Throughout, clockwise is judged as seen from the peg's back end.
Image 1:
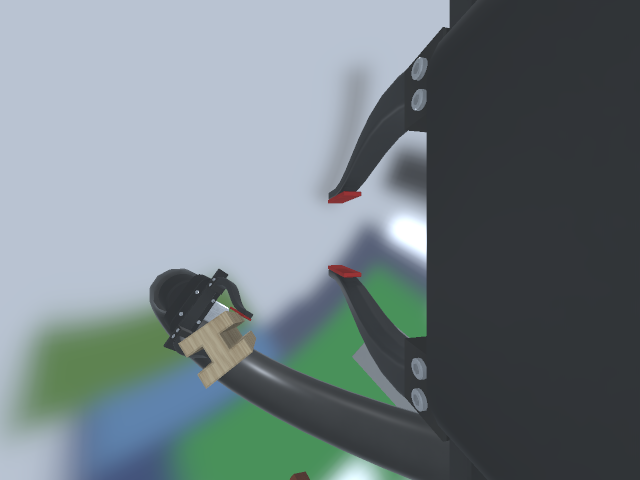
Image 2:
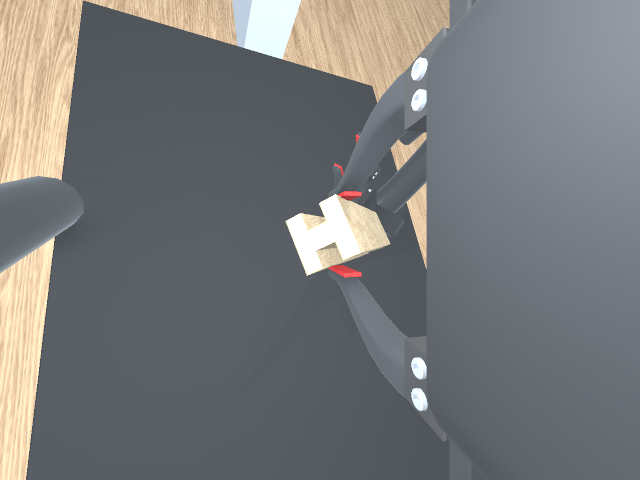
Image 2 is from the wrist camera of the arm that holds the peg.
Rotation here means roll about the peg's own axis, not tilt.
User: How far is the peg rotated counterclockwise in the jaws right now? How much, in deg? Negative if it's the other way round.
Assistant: +24

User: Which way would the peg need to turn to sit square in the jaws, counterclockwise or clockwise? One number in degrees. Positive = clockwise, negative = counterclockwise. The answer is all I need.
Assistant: +24
